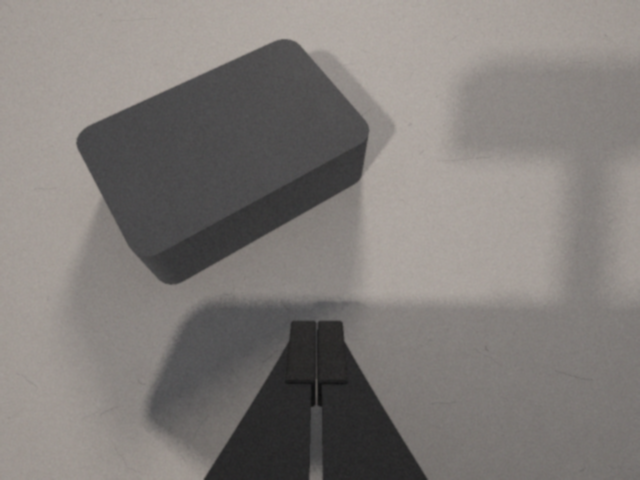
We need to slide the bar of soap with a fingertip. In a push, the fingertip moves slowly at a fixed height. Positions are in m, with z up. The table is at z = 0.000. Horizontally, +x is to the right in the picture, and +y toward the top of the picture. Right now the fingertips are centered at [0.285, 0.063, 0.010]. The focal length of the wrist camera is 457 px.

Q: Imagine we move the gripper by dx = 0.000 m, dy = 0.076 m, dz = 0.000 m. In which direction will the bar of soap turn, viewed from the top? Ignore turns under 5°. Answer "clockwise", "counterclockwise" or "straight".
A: counterclockwise
